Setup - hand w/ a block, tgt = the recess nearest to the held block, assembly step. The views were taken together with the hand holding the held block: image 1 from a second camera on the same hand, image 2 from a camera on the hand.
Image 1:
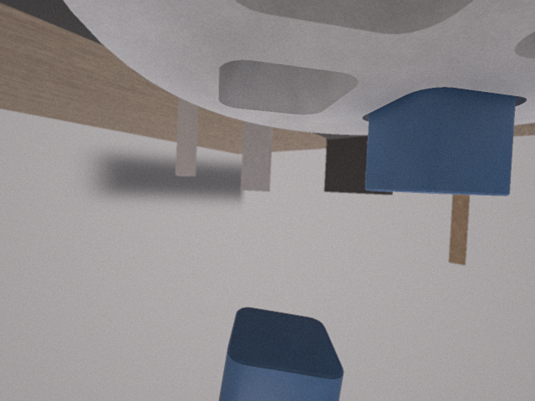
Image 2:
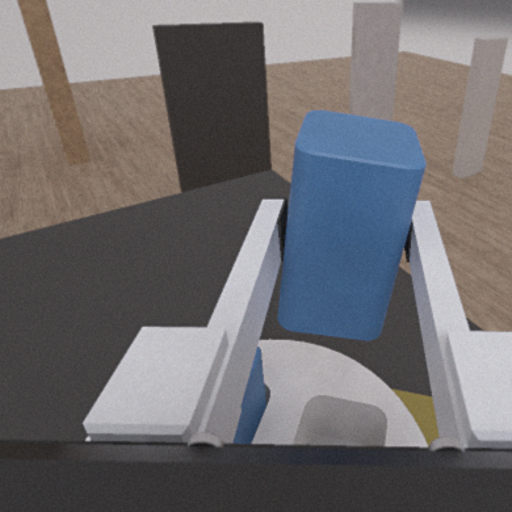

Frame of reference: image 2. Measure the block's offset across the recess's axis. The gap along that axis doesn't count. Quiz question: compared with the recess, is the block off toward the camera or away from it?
Away from it
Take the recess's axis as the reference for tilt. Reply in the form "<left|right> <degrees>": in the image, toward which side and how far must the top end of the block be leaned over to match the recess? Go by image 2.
left 7
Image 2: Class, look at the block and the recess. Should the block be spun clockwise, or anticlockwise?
clockwise
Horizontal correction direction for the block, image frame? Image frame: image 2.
right
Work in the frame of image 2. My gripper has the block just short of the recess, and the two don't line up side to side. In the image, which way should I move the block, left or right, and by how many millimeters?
Right, 5.4 mm
